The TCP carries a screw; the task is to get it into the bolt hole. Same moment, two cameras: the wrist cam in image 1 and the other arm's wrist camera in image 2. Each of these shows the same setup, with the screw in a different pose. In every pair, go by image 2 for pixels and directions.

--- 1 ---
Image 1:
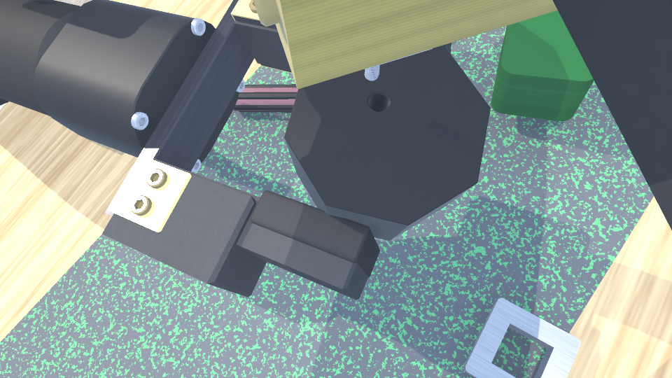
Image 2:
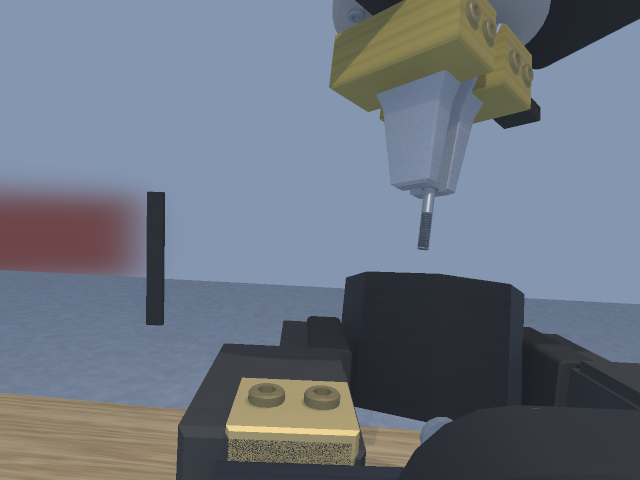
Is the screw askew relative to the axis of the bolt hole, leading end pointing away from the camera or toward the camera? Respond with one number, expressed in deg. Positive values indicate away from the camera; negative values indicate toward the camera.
1
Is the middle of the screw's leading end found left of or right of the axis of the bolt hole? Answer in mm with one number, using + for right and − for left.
-0.5
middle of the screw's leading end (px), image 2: [422, 249]
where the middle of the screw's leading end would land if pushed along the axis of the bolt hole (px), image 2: [420, 280]
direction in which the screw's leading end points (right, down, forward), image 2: [-0.15, 0.98, -0.15]

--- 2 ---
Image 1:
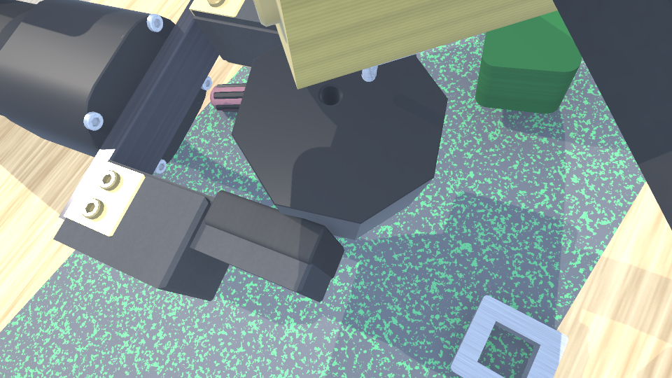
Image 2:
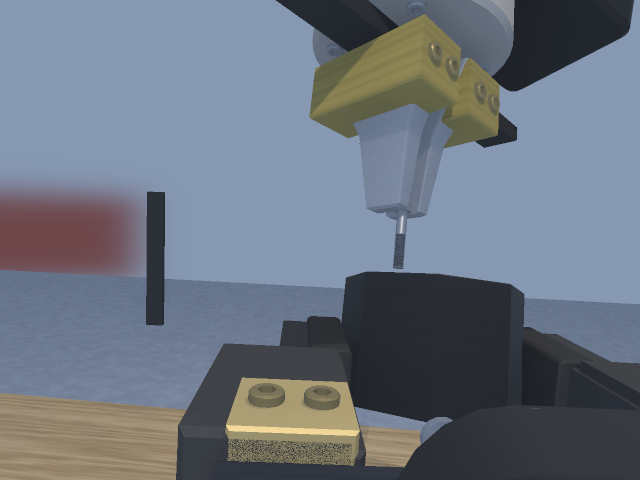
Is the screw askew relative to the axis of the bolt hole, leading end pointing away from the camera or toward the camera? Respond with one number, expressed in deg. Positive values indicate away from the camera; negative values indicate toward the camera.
0
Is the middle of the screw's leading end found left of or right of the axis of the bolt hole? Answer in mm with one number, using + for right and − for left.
-6.6
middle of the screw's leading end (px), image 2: [398, 268]
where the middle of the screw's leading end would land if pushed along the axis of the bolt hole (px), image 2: [396, 281]
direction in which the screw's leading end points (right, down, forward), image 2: [-0.11, 0.98, -0.18]

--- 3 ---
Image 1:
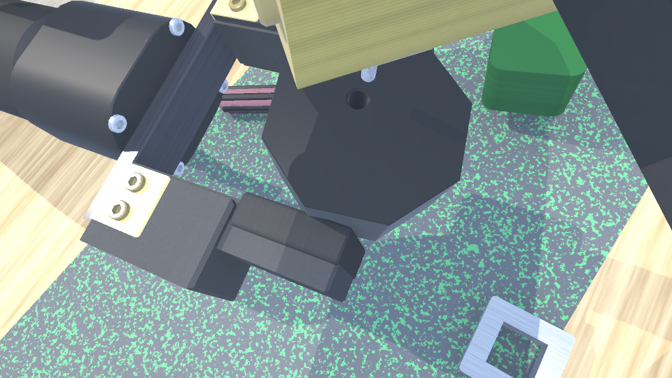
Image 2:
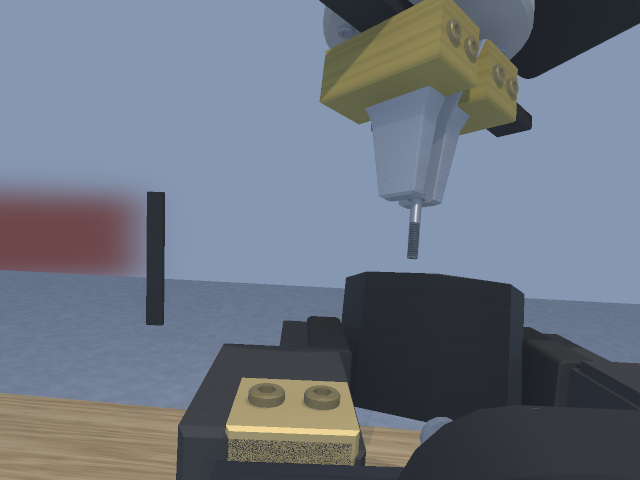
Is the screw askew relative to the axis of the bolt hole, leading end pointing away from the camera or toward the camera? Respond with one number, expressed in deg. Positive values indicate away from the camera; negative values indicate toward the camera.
0
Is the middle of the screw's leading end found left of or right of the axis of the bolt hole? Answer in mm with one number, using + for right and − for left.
-3.0
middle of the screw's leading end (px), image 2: [412, 258]
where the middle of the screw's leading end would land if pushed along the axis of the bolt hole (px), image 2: [410, 281]
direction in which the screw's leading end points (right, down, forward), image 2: [-0.11, 0.98, -0.18]
